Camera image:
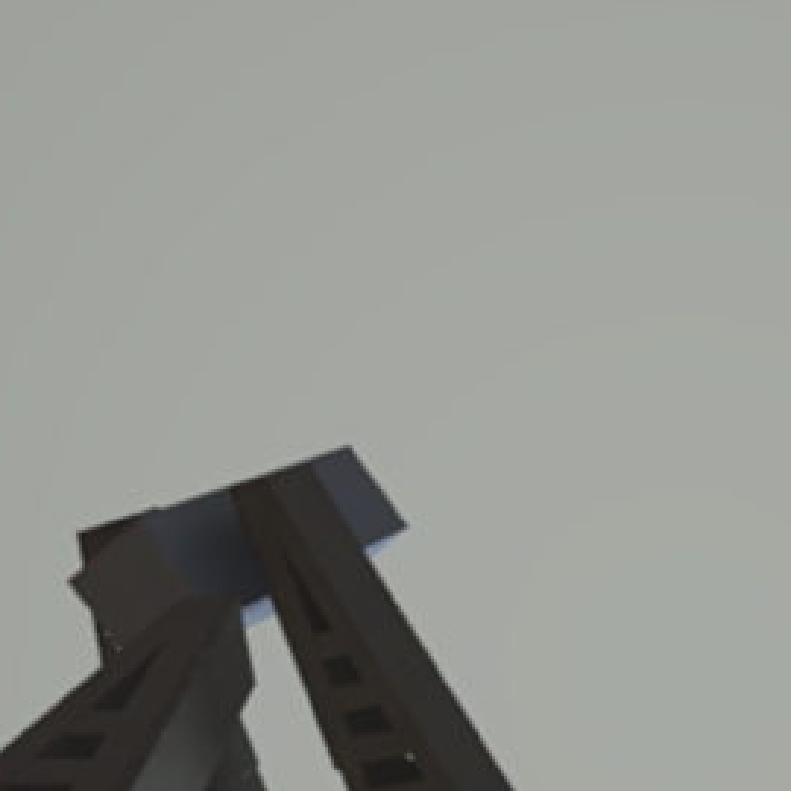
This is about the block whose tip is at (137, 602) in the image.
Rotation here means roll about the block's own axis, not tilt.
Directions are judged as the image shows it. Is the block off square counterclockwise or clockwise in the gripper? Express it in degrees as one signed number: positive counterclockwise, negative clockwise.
20

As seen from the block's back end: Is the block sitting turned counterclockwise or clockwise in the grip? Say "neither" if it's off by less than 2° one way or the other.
Clockwise
